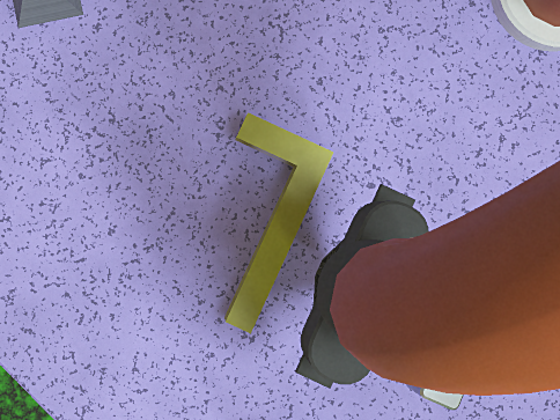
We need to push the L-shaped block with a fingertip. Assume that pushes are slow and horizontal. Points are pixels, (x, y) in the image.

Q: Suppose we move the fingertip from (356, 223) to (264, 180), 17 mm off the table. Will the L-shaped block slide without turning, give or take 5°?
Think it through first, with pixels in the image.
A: In the image, it goes mostly left.
The center of mass is at (276, 211).
The push's line passes above the center of mass.
Pushing left, above the center of mass, turns it counterclockwise.
Answer: No
